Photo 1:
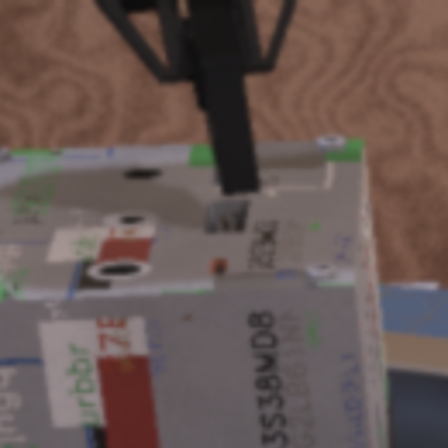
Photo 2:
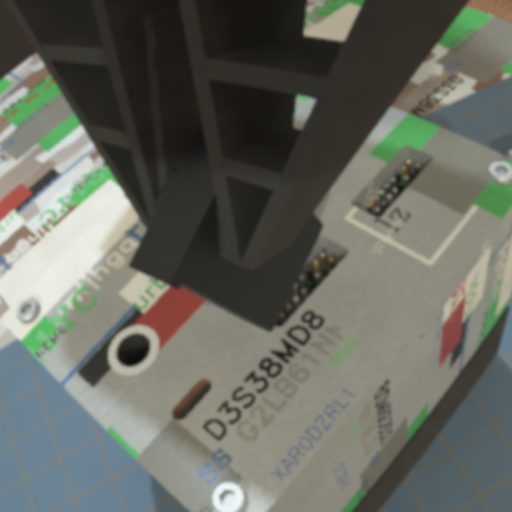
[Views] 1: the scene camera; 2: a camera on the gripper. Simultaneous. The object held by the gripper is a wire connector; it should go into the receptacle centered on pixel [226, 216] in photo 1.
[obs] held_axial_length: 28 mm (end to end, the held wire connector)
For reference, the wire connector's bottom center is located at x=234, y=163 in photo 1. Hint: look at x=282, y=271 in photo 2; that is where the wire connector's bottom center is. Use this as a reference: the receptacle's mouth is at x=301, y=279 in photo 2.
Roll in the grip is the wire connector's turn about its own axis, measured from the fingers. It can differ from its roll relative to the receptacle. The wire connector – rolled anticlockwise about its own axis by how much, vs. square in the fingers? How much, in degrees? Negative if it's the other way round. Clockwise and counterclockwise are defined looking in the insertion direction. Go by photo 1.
0
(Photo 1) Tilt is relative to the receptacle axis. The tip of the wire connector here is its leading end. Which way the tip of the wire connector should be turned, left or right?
It should be turned to the left.
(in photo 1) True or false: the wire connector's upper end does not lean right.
true
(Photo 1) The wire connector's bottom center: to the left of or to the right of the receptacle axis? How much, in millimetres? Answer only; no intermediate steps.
Right, 2 mm
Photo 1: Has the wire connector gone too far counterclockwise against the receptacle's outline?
Yes
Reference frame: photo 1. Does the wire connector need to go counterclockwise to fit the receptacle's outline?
No
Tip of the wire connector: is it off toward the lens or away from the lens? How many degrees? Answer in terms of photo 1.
Away from the lens, 19°
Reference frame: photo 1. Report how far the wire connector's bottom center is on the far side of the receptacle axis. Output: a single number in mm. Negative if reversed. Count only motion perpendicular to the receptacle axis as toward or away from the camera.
-5
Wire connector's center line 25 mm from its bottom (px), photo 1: x=215, y=38
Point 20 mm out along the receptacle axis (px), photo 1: x=213, y=102
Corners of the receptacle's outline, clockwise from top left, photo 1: x=208, y=201, x=249, y=199, x=245, y=232, x=202, y=234
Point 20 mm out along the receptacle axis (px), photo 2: x=278, y=205
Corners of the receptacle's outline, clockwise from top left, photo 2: x=320, y=234, x=350, y=250, x=280, y=329, x=250, y=308
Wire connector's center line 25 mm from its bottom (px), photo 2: x=200, y=207
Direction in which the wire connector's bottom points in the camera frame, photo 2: [0.43, 0.20, 0.88]
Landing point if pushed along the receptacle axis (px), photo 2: x=294, y=307
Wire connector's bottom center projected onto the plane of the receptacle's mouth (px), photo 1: x=241, y=224
